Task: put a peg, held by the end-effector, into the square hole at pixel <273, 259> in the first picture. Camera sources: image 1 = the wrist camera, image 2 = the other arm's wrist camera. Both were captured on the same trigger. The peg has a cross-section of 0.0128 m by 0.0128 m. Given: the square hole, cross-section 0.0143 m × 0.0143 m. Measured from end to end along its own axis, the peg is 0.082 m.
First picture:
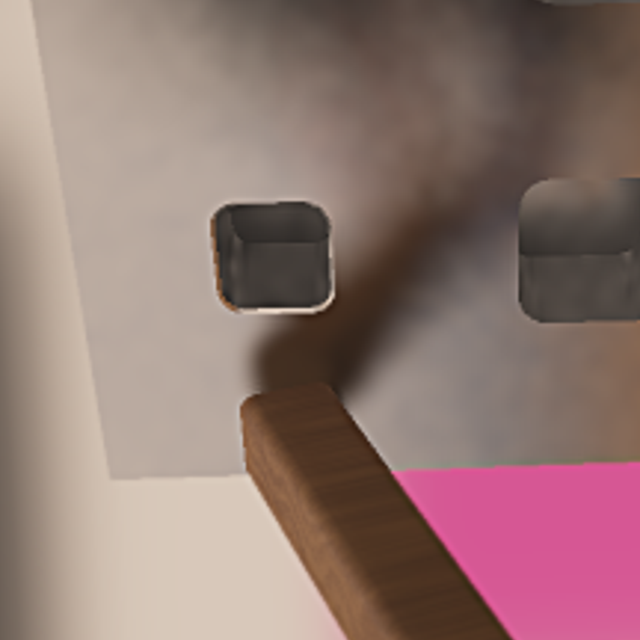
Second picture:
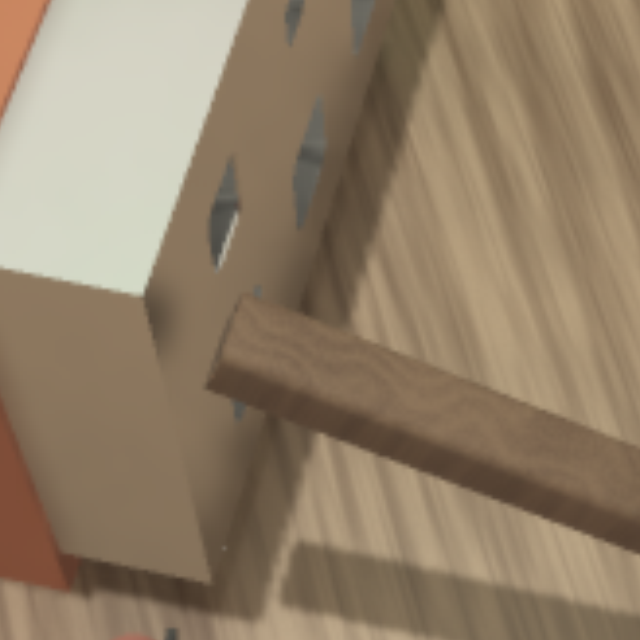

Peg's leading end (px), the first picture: (288, 429)
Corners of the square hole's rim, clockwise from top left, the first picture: (211, 207), (326, 205), (332, 308), (223, 311)
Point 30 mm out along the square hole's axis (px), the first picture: (262, 366)
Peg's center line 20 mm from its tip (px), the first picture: (337, 503)
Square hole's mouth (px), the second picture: (225, 213)
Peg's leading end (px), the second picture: (223, 340)
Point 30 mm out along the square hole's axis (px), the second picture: (413, 251)
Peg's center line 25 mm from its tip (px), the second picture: (377, 399)
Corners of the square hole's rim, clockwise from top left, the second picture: (233, 149), (241, 203), (216, 277), (207, 224)
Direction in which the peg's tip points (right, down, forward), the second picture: [-0.91, -0.35, -0.23]
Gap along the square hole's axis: 6 mm
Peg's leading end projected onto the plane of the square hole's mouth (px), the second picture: (185, 332)
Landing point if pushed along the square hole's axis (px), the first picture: (290, 408)
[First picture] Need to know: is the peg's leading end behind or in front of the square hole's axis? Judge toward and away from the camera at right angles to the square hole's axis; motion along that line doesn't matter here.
Behind
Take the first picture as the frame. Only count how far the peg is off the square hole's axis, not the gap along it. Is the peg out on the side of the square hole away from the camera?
Yes
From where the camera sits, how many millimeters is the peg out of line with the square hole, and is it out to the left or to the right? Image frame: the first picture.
4 mm, to the right
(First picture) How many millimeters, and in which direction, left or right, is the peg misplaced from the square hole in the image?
4 mm, right
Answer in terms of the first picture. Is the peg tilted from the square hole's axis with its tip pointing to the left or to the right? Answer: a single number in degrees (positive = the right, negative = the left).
-19
